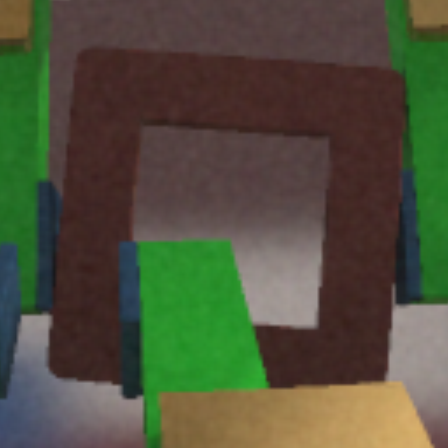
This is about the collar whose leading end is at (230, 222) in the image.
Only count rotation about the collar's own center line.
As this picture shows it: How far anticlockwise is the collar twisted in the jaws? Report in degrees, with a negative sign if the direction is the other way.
-6
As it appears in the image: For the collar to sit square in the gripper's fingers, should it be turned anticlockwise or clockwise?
Anticlockwise
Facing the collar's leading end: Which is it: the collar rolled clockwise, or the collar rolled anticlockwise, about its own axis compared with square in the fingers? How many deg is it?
Clockwise, 6°
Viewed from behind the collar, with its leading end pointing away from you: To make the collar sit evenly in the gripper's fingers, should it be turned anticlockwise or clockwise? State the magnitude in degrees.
Clockwise, 6°
